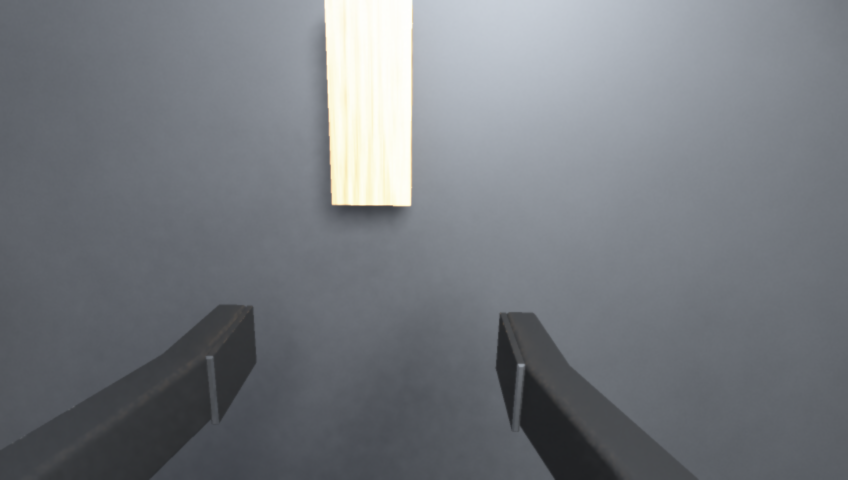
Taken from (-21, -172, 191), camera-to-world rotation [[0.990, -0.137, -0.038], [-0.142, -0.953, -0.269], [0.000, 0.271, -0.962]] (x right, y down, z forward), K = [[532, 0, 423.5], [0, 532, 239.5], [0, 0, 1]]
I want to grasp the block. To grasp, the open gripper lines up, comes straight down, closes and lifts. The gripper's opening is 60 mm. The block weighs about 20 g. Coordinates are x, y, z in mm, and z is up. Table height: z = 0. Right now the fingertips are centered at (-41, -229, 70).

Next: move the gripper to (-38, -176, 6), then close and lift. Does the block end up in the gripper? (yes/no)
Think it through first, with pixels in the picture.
Open fingertips: (284, 106) and (462, 111)
Their height above the table: 6 mm
Way in: clear.
The fingers overlap it by 15 mm from their tips.
Width at the pads: 25 mm
Once gripped, the pads press on it head-on.
Weight: about 20 g
Center of mass: (372, 105), 1 mm horizontally from the middle of where it's gripped
The pads can hold that.
Answer: yes

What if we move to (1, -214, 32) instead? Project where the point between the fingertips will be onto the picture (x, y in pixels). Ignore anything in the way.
(513, 220)
